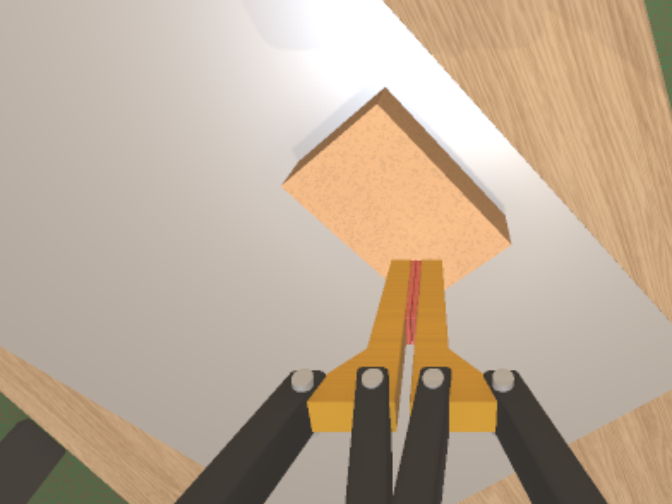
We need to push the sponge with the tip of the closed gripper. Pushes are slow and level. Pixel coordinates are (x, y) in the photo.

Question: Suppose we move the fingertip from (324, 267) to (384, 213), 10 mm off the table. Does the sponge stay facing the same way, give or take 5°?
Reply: Yes
